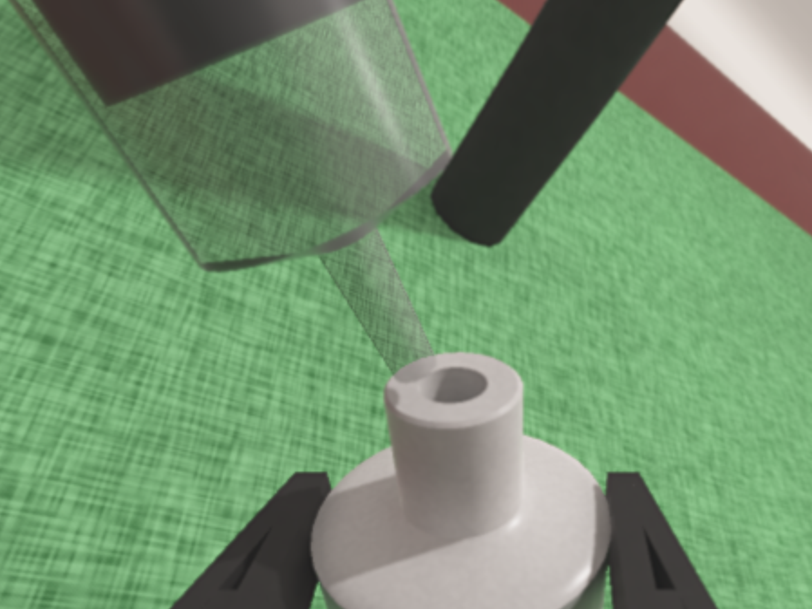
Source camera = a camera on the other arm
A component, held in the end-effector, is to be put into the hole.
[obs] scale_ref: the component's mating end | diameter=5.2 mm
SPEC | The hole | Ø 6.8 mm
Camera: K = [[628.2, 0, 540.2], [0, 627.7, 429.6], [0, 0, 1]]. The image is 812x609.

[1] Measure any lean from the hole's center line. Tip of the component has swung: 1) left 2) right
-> 2

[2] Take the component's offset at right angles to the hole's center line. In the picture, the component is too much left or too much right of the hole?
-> Too much left

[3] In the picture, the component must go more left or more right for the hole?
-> More right

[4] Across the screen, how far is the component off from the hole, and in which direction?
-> 3.3 mm to the left

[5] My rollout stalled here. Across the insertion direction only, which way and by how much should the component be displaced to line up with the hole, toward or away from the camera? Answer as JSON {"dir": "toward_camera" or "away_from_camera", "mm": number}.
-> {"dir": "away_from_camera", "mm": 1.2}

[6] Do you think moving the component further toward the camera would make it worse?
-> Yes
